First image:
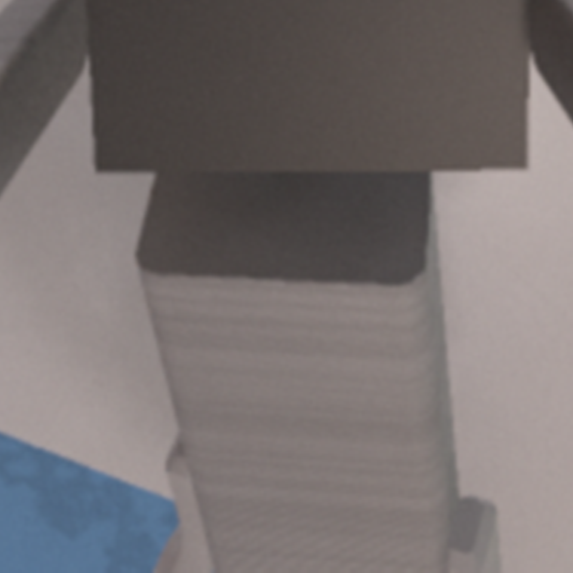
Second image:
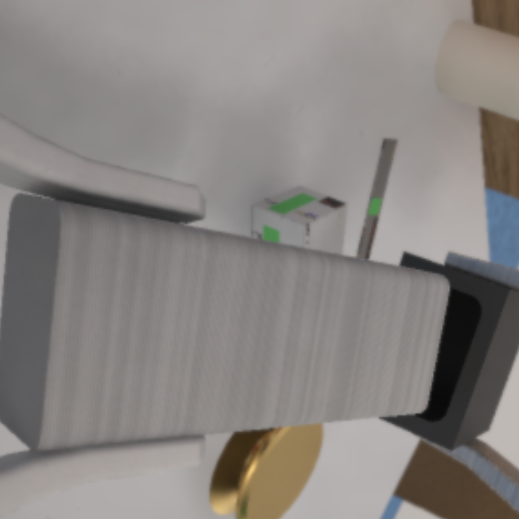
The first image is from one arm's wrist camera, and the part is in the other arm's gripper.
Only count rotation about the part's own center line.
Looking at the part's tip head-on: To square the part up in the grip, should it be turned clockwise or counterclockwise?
clockwise
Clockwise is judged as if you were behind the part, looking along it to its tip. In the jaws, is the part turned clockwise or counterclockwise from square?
clockwise
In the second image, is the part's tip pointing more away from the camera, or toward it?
away
